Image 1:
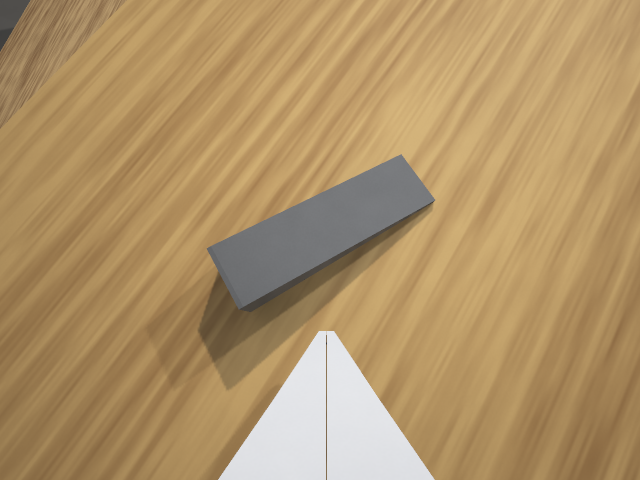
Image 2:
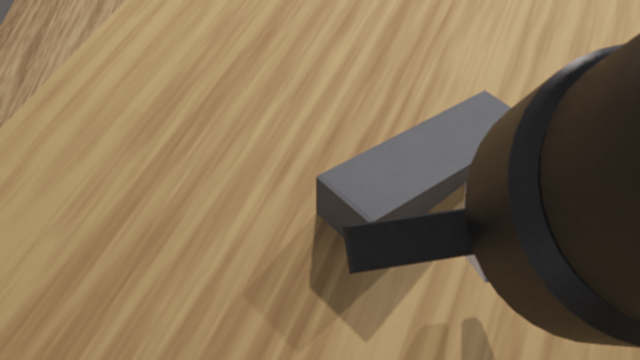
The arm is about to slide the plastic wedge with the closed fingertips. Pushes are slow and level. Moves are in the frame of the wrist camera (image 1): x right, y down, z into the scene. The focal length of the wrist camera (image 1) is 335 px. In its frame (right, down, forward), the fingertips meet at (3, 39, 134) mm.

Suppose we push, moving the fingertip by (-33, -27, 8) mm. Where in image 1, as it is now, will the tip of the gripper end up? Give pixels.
(247, 268)

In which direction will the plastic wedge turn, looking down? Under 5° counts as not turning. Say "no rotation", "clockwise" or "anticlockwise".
clockwise

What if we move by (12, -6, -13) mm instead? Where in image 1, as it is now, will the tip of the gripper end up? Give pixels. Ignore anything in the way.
(359, 331)

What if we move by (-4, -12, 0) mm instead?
(317, 307)
